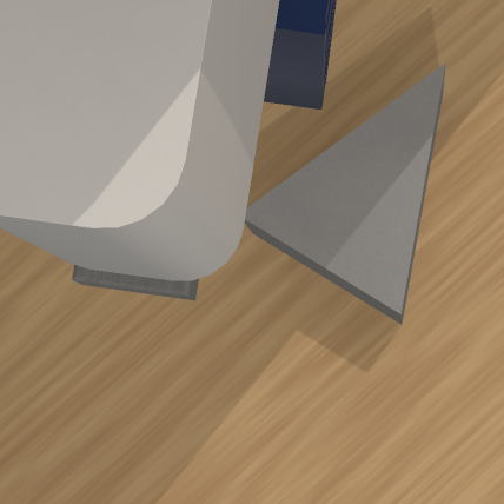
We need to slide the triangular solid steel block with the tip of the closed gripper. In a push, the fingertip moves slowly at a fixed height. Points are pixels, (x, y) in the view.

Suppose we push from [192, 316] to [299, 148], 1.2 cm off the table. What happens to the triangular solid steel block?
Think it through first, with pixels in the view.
In the view, it goes mostly up.
The center of mass is at [364, 207].
The push's line passes left of the center of mass.
Pushing up, left of the center of mass, turns it clockwise.
Answer: It slides, and turns clockwise by about 55° (seen from above).
